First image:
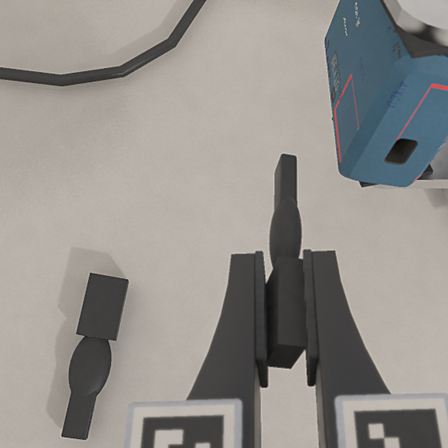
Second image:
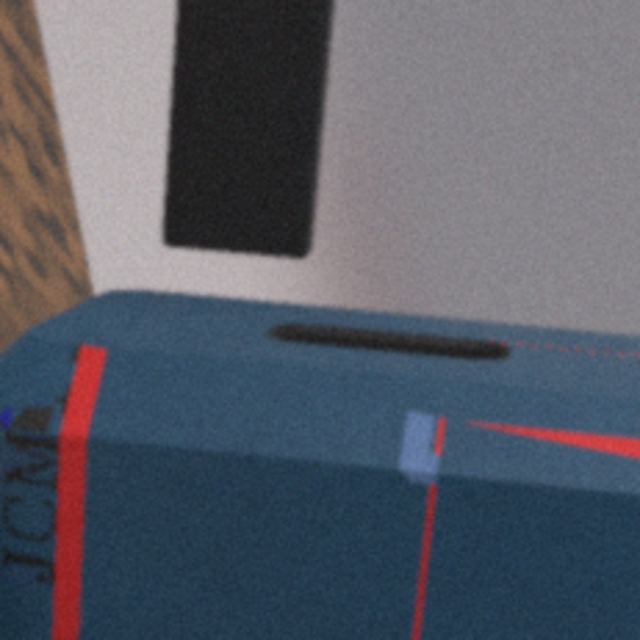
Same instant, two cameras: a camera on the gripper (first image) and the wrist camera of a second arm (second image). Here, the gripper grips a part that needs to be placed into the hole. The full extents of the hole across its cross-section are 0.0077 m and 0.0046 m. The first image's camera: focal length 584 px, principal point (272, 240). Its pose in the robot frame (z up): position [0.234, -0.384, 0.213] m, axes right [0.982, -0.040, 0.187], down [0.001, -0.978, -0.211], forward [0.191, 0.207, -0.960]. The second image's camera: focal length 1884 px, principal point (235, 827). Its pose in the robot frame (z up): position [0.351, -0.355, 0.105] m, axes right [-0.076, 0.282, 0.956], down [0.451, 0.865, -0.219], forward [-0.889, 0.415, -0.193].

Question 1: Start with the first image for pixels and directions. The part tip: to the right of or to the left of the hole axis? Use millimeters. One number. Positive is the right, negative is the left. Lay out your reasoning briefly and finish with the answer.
Leading end at (285, 163), hole at (400, 152)
Gap along the axis ≈ 0.2 mm
Pushed straight in, it lands at (285, 163)
Its miss has a component of 115.9 px to the left
Scale that way ≈ 4.63 px/mm
Offset = 115.9 / 4.63 = 25.0 mm
Final answer: -25.0
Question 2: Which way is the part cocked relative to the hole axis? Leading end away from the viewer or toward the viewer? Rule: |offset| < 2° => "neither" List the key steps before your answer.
If it were straight, the part would be seen about 50° from end-on
It's seen about 49° from end-on
Its tail end leans 50 - 49 = 1° toward the viewer, so its leading end points away from the viewer
Final answer: neither
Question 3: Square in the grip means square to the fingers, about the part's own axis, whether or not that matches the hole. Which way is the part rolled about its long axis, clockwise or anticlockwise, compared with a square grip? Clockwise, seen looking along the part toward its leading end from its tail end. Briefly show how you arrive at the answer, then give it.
Across its leading end, its midline runs from (277, 162) to (293, 165)
Square in the fingers, that would run from (277, 164) to (293, 163)
So it's rolled about 15° clockwise
Final answer: Clockwise
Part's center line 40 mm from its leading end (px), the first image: (284, 331)
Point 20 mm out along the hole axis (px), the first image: (415, 229)
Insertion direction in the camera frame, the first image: [-0.02, -0.84, 0.54]
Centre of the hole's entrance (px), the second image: (389, 341)
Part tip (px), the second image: (237, 251)
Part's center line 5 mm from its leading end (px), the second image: (245, 137)
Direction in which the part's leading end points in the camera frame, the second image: [-0.08, 0.93, 0.35]
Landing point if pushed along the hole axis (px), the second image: (236, 256)
